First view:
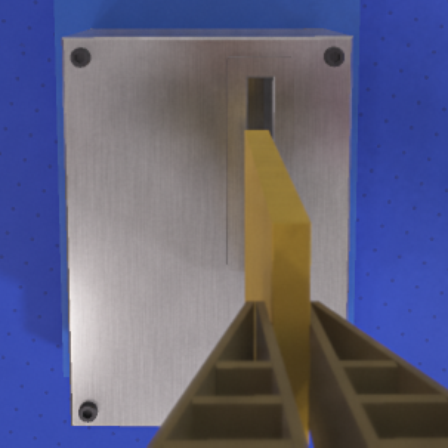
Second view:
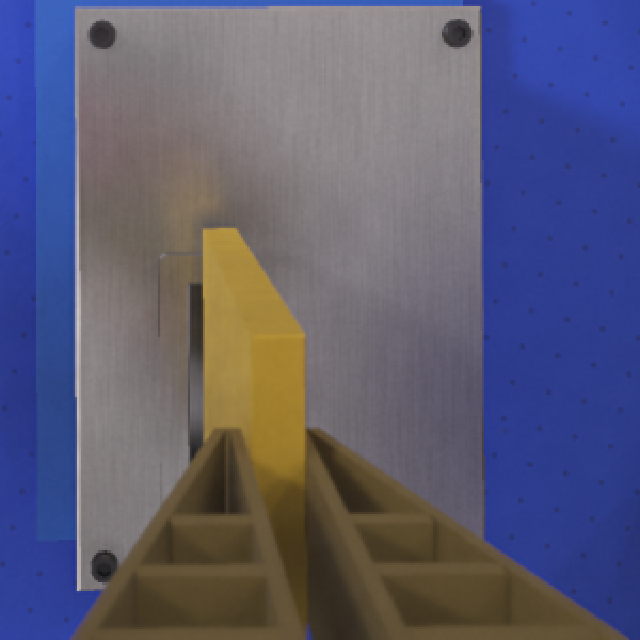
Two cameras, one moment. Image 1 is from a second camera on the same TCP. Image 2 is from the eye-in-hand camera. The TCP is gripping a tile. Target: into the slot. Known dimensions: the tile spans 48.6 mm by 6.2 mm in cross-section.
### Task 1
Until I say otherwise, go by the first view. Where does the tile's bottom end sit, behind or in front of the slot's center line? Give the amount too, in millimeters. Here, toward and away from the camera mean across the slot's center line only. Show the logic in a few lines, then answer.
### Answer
The first view: leading end at (256, 219), slot at (260, 165)
The second view: leading end at (219, 358), slot at (208, 411)
Let g be the gap along the axis, d the offset away from the first view's camera, and s the offset to the right in the first view
s ≈ -4.8 mm
In the first view it looks 13.1 mm out along the axis: 0.29 g + 0.96 d + 0.05 s = 13.1
In the second view it looks -8.5 mm out along the axis: 0.37 g - 0.93 d + 0.04 s = -8.5
Solving: g = 7.1 mm, d = 11.8 mm
So: 11.8 mm behind
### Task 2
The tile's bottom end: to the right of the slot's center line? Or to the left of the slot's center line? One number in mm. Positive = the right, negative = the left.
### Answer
-4.8
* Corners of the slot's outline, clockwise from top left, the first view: (247, 77), (273, 77), (272, 251), (247, 251)
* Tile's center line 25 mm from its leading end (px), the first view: (265, 259)
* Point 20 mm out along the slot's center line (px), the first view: (267, 188)
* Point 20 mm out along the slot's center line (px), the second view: (218, 457)
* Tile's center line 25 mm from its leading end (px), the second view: (235, 410)
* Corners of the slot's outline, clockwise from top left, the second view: (189, 285), (225, 284), (226, 538), (190, 539)
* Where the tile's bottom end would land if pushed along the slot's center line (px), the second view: (216, 346)
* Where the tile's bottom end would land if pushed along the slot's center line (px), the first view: (254, 209)
